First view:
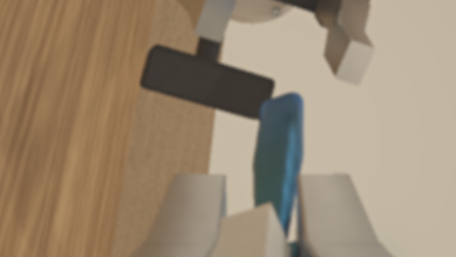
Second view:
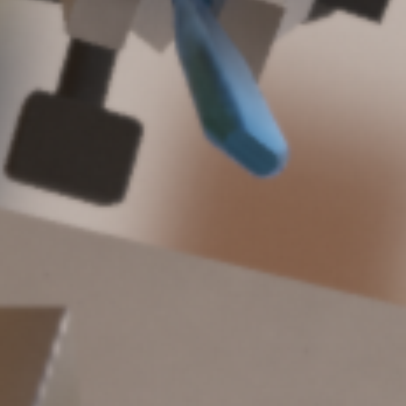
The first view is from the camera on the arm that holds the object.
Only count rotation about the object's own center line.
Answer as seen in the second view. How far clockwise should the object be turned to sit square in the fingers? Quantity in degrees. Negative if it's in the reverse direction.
-22

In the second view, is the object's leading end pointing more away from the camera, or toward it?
Toward

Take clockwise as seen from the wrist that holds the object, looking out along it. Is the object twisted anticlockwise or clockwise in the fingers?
Anticlockwise
